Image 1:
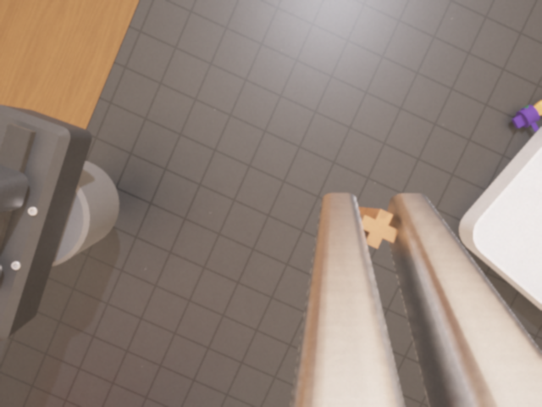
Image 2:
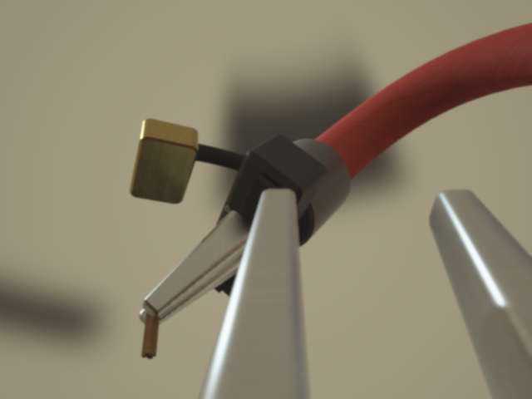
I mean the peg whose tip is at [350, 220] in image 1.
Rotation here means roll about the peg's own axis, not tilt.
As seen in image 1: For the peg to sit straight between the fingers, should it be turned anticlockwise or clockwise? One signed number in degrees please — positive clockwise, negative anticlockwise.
-24.2
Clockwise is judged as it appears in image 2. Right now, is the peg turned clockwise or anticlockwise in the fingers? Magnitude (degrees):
anticlockwise, 24.2 degrees
